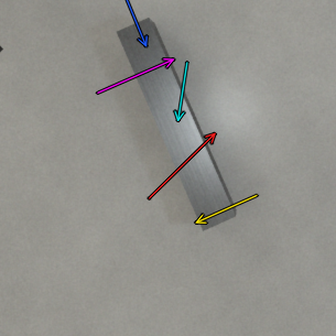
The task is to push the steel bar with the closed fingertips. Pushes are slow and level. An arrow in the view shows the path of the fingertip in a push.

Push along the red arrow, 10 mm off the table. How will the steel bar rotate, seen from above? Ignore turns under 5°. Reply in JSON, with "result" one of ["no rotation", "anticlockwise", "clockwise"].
{"result": "anticlockwise"}
